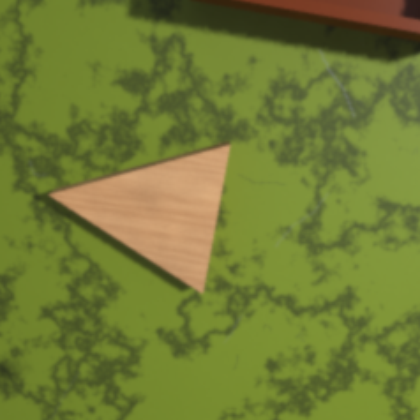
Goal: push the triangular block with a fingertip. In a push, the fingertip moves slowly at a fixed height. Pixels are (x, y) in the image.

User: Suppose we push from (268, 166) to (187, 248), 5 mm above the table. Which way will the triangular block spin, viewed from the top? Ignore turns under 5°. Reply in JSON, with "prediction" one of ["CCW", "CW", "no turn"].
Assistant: {"prediction": "CW"}
